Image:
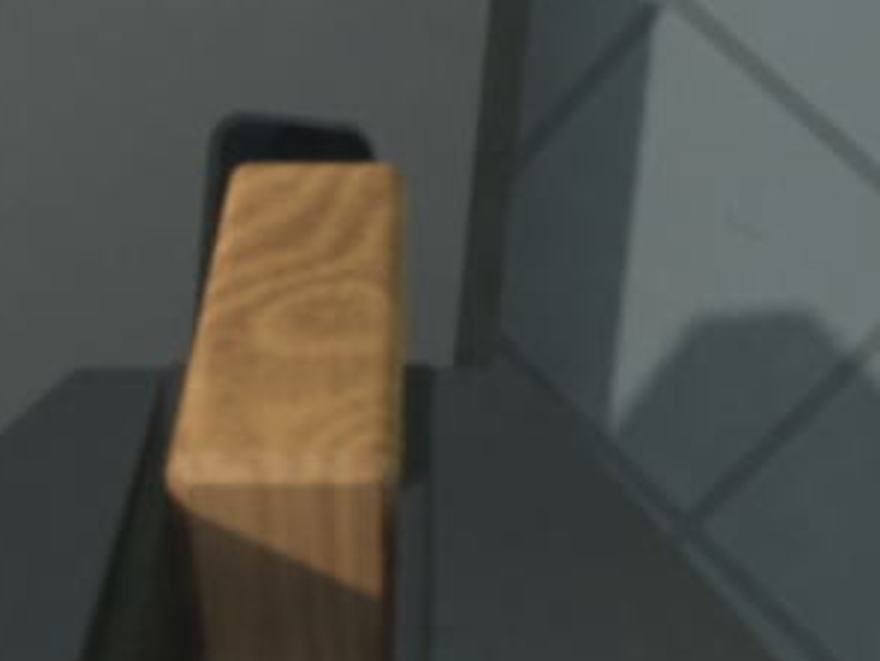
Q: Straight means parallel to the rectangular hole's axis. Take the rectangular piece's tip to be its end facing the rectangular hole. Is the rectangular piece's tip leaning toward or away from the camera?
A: It's leaning away from the camera.

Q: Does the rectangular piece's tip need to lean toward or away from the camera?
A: It needs to lean toward the camera.

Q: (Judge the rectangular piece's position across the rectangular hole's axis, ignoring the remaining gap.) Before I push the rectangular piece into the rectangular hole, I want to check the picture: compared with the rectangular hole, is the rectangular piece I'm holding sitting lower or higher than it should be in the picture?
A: lower

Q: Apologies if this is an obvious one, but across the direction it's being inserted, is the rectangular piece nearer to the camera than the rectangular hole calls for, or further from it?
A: nearer

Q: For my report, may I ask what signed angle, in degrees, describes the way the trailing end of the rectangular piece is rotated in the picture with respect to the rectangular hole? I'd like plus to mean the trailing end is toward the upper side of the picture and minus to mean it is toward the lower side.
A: -34°

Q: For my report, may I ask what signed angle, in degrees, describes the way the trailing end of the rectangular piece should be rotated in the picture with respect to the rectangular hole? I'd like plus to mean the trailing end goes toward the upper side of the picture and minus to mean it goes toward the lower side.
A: +34°
